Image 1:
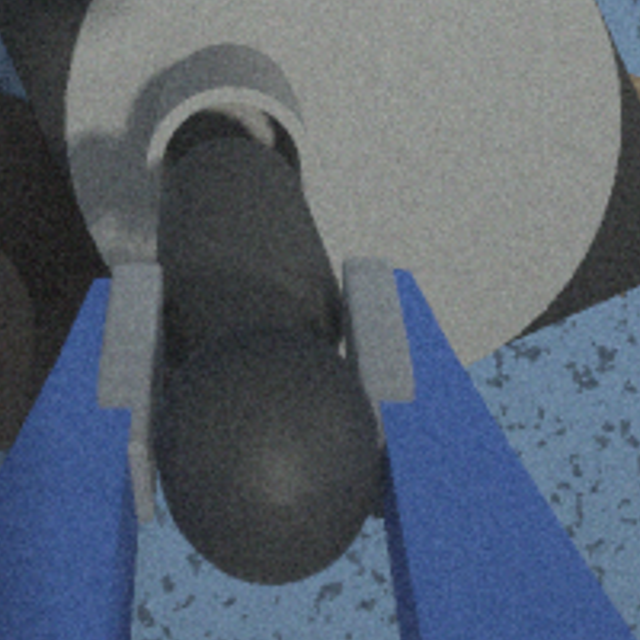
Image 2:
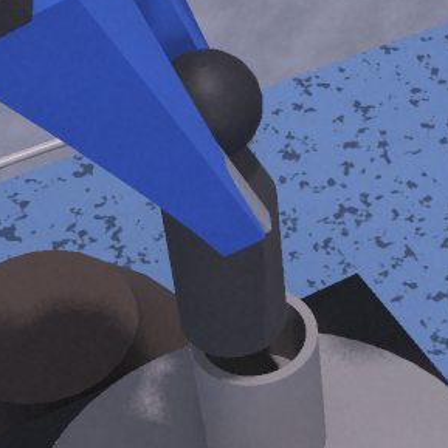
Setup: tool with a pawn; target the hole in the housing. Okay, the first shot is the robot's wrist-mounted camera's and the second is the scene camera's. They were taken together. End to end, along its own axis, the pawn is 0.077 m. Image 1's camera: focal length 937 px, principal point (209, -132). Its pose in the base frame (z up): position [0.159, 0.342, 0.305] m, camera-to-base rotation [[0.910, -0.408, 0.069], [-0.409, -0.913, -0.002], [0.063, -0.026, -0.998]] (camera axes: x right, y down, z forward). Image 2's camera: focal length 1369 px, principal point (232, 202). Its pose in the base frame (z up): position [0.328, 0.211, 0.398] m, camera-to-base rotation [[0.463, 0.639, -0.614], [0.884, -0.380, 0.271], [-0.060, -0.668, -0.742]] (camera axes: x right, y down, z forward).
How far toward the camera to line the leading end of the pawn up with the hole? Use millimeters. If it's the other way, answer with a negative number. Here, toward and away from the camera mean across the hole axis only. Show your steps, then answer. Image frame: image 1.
Image 1: leading end at (231, 209), hole at (231, 172)
Image 2: leading end at (233, 316), hole at (253, 334)
Let g be the gap along the axis, d the offset away from image 1's camera, and s the offset to the right in image 1
s ≈ -0.2 mm
In image 1 it looks 6.0 mm out along the axis: 0.31 g + 0.95 d = 6.0
In image 2 it looks 4.8 mm out along the axis: 0.65 g - 0.01 d - 0.76 s = 4.8
Solving: g = 7.2 mm, d = 4.0 mm
So: +4.0
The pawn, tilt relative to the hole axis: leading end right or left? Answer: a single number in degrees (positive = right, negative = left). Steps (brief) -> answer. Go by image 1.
Leading end at (231, 209)
50 mm back along its center line: (254, 360)
If it were straight, that would be at (239, 365)
The difference has a component of 15.4 px right
At about 8.53 px/mm, that's 15.4 / 8.53 = 1.8 mm
Its rear end leans asin(1.8 / 50) = 2° that way, so its leading end points left
So: -2
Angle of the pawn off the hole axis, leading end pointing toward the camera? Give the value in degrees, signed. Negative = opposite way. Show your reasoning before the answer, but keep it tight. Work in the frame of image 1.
If it were straight, the pawn would be seen about 20° from end-on
It's seen about 20° from end-on
Its rear end leans 20 - 20 = 0°
So: 0
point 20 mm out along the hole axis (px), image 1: (233, 214)
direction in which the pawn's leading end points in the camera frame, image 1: [-0.03, 0.01, 1.00]
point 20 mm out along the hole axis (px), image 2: (245, 277)
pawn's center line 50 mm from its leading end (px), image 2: (214, 163)
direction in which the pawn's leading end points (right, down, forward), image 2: [0.08, 0.69, 0.72]
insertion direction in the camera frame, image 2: [0.09, 0.71, 0.69]
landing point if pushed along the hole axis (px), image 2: (236, 335)
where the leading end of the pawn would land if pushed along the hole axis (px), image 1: (231, 194)
